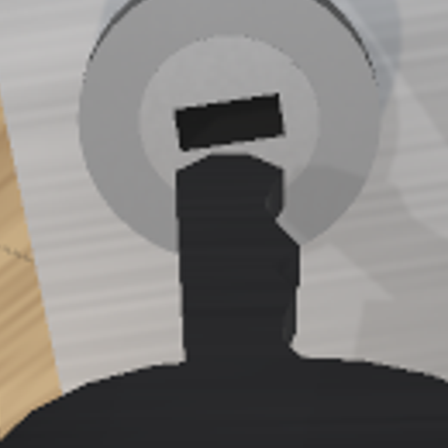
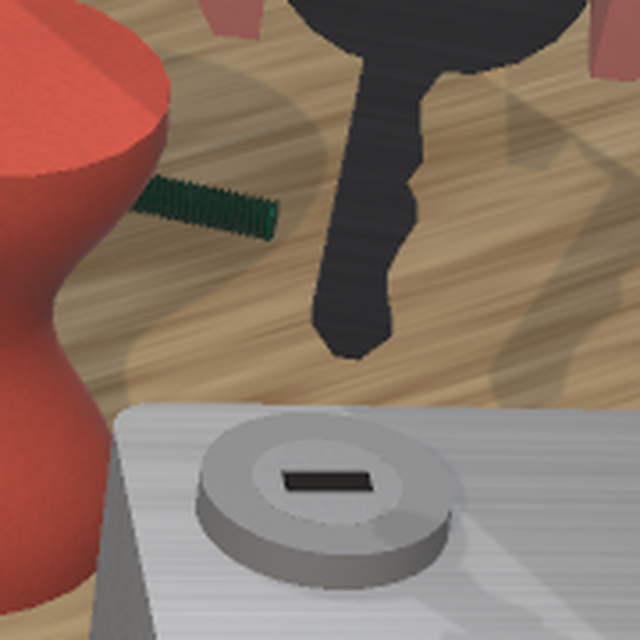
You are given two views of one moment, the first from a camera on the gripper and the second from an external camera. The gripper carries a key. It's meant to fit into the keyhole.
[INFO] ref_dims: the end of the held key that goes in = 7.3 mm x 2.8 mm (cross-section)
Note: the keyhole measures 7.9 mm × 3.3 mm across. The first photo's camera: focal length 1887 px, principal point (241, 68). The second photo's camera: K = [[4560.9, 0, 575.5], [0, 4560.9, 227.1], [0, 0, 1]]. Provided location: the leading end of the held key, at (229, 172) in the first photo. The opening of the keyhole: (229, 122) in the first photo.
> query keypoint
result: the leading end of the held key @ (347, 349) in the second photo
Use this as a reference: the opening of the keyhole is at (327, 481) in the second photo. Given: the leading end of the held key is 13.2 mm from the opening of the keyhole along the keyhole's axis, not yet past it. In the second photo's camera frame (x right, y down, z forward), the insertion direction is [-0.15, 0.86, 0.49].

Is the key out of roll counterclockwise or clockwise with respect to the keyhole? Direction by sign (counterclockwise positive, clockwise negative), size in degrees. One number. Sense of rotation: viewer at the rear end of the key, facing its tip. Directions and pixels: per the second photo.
-9.3
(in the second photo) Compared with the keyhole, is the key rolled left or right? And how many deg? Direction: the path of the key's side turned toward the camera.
left, 9.3 degrees
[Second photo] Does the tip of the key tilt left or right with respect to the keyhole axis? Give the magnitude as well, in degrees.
left, 3.3 degrees
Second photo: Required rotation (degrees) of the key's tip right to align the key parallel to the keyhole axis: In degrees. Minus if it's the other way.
3.3
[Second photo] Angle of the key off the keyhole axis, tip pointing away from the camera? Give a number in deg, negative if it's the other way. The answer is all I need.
2.8
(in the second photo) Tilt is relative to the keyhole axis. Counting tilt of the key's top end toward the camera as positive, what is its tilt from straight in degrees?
2.8°
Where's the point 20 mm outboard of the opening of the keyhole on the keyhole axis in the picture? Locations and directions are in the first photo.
(227, 218)
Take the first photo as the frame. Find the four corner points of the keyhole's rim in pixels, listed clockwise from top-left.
(173, 109), (278, 92), (285, 135), (180, 151)
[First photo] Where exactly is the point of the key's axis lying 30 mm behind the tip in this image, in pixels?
(257, 391)
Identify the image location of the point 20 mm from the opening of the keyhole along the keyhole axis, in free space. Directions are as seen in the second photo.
(355, 287)
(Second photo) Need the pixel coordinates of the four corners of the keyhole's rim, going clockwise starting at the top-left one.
(280, 470), (368, 471), (374, 493), (286, 492)
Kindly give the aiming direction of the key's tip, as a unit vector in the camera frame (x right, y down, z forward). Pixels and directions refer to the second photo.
[-0.20, 0.82, 0.53]
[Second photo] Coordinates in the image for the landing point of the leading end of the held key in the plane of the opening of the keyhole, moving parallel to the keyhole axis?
(328, 477)
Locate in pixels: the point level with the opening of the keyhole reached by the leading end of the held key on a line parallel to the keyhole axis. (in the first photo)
(230, 112)
